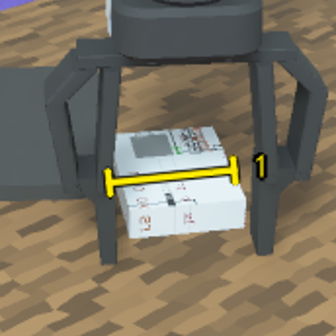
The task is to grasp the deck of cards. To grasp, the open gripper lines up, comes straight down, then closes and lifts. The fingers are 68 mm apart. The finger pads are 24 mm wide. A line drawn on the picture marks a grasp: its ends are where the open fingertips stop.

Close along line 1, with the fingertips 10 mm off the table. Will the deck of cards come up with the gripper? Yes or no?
Yes
